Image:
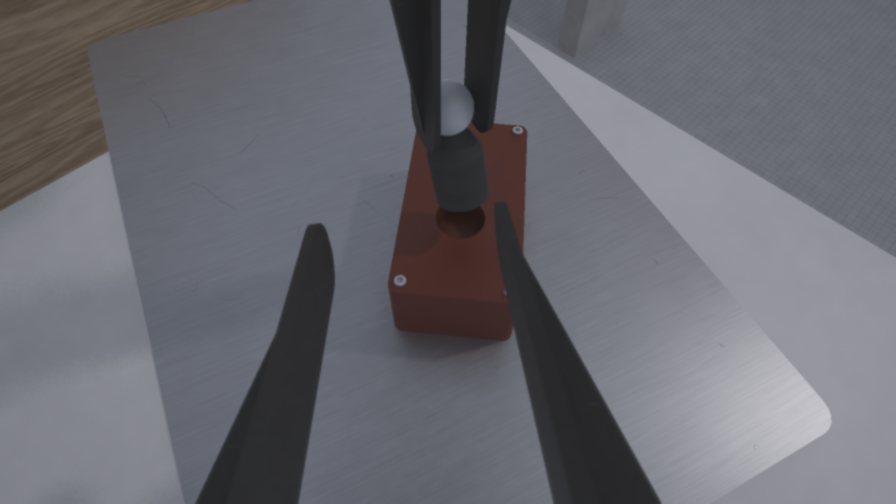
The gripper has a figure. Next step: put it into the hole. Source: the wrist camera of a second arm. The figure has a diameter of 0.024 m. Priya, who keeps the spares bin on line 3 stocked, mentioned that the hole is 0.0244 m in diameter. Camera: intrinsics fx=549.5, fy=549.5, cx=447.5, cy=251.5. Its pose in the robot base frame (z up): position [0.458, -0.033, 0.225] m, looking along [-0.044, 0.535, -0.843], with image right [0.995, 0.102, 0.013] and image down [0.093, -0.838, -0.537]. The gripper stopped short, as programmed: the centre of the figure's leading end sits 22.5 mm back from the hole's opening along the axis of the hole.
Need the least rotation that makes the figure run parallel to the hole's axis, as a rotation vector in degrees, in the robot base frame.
[13, 11, 0]

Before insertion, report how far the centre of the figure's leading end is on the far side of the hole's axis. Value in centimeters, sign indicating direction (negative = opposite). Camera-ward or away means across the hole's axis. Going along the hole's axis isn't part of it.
-0.4

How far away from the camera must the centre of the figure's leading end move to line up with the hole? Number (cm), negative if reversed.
0.4

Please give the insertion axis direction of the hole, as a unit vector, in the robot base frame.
[0.00, 0.00, -1.00]

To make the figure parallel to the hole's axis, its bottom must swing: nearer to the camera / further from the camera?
Further

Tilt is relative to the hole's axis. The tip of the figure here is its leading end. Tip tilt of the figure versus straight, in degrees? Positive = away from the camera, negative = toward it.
-13°

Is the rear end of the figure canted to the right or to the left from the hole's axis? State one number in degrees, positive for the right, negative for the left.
-11

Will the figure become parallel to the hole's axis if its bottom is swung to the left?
Yes

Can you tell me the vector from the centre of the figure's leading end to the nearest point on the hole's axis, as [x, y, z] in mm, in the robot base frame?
[-0.8, 3.8, 0.0]

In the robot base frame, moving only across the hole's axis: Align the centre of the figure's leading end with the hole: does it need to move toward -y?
No
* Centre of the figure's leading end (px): x=462, y=195
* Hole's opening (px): x=460, y=217
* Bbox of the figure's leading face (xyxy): [437, 179, 488, 212]
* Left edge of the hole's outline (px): x=435, y=216
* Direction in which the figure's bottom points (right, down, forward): [0.16, 0.71, 0.68]
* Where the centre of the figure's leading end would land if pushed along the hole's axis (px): x=461, y=224
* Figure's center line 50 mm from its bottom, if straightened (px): x=467, y=111
